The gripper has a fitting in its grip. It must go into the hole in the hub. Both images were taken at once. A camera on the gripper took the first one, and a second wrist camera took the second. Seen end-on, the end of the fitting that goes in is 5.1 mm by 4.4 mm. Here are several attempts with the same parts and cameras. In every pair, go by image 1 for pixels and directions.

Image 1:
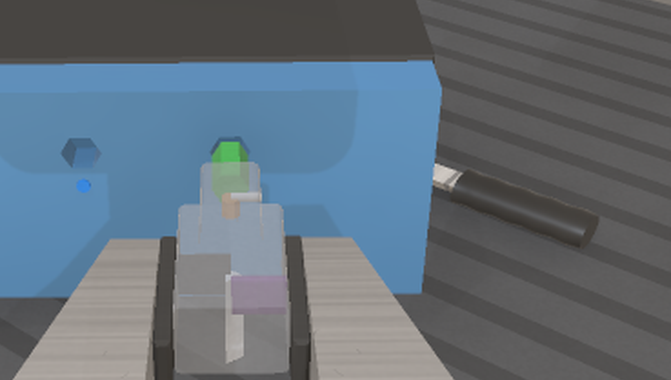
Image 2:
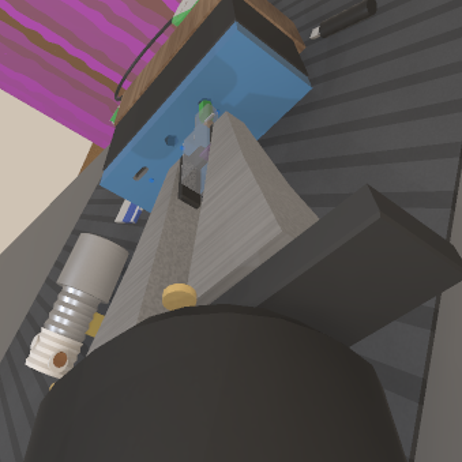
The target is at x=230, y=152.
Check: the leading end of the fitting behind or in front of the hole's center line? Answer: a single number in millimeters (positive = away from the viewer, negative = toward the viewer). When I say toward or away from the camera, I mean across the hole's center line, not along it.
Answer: 0
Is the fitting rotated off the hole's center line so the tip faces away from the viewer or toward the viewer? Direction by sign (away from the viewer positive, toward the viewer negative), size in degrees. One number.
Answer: 0.0
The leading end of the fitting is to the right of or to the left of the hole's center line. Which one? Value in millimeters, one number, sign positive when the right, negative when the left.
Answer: 0
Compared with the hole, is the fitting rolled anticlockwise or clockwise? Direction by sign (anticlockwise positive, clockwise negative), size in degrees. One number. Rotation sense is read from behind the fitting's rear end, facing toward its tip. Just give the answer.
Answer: 0.0
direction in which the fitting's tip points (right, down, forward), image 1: [-0.01, -0.52, 0.86]

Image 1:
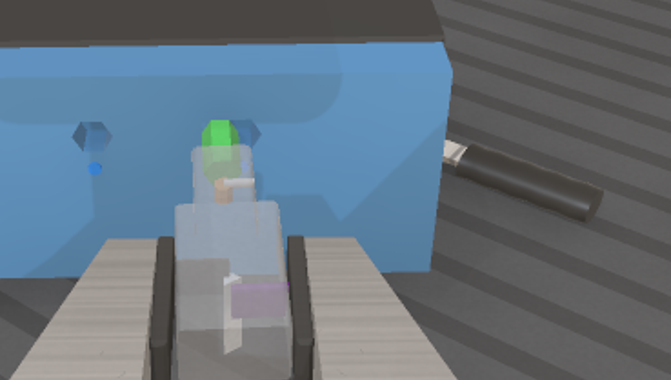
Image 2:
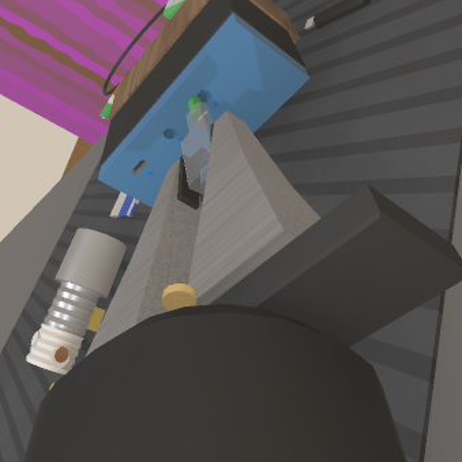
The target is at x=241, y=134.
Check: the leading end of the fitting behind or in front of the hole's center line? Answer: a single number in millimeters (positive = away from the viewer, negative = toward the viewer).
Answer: -2
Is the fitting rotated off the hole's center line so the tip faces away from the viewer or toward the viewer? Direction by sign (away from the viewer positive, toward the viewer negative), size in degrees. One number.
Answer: -7.0
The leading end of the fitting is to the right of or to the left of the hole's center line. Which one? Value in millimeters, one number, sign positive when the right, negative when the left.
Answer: -3
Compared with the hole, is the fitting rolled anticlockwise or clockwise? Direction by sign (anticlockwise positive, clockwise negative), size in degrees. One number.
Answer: 0.0
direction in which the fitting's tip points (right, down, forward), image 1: [-0.05, -0.65, 0.76]

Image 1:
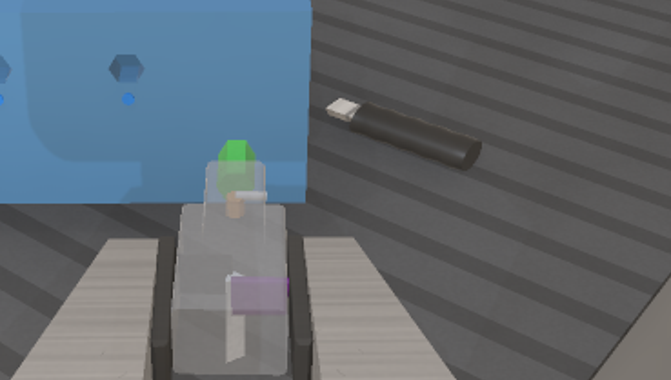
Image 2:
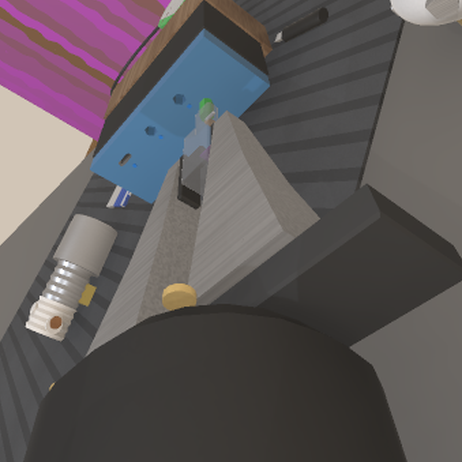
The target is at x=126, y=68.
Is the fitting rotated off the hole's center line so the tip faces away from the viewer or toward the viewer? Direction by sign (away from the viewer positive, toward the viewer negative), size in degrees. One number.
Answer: -0.8
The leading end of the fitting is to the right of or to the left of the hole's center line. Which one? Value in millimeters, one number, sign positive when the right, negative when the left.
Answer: 17
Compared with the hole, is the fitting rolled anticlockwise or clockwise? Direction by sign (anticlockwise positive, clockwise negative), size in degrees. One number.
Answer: 0.0
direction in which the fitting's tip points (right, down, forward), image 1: [0.02, -0.53, 0.85]

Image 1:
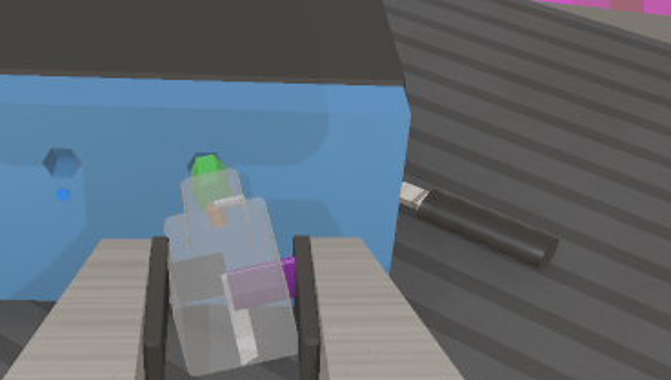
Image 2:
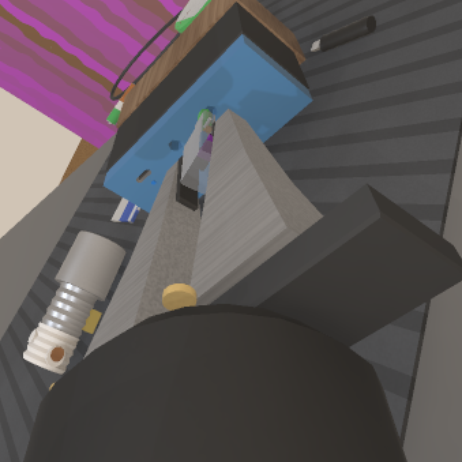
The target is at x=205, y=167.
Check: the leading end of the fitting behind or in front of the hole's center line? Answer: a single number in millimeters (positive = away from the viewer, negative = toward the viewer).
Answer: -3
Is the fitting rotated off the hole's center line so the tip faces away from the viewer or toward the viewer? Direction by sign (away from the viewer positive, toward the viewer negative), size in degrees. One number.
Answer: 5.2
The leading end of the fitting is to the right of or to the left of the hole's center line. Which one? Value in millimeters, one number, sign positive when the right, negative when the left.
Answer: 0
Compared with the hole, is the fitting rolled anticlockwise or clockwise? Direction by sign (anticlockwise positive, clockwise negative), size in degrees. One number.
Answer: 12.9
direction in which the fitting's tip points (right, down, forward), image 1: [-0.11, -0.44, 0.89]

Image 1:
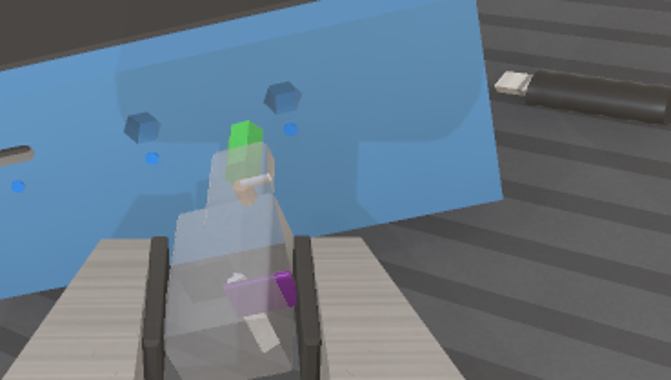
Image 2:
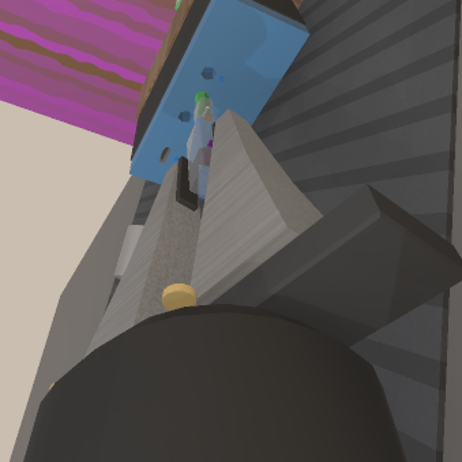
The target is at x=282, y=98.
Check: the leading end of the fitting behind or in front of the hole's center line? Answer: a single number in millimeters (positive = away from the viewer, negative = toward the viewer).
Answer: 1
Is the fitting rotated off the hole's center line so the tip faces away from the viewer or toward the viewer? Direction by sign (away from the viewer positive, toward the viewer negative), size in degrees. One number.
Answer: -6.9
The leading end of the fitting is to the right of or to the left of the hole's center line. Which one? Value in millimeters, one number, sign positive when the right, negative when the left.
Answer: -5
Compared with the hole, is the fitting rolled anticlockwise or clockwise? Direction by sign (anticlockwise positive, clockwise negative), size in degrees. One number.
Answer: 7.1
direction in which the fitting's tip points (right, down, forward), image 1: [0.06, -0.64, 0.77]
